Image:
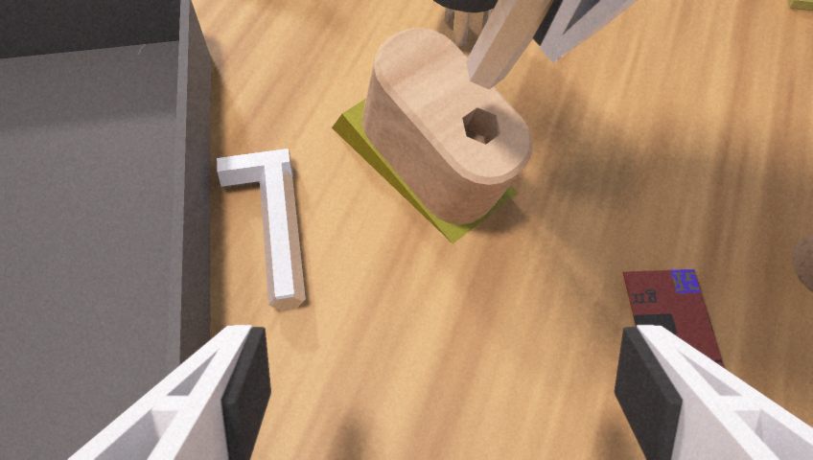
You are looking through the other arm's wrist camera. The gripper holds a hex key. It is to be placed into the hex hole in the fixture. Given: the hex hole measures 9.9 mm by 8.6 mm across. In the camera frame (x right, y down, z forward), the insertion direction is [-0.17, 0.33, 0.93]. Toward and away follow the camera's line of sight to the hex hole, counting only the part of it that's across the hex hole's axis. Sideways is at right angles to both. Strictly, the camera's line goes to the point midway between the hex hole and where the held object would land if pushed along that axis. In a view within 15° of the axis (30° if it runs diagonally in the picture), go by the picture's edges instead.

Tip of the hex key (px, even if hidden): [485, 70]
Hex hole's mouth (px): [481, 125]
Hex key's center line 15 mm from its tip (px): [504, 39]
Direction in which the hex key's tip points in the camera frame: [-0.12, 0.15, 0.98]
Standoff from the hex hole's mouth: 16.6 mm
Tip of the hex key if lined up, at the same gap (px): [503, 88]
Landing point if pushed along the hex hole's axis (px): [465, 109]
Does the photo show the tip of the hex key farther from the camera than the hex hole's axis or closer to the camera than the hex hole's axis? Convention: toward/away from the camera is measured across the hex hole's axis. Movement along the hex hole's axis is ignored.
Farther
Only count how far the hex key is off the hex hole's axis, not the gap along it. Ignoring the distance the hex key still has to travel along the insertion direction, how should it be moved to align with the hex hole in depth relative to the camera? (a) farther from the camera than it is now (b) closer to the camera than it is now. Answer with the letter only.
b
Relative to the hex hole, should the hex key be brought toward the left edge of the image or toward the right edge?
It should be brought toward the right edge.
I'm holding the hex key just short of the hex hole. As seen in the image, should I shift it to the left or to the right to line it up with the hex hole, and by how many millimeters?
To the right, 5.2 mm
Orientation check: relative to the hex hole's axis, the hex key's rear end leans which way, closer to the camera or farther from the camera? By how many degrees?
11° closer
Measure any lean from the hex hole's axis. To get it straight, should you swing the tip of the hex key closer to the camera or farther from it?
closer
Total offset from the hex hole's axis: 5.5 mm
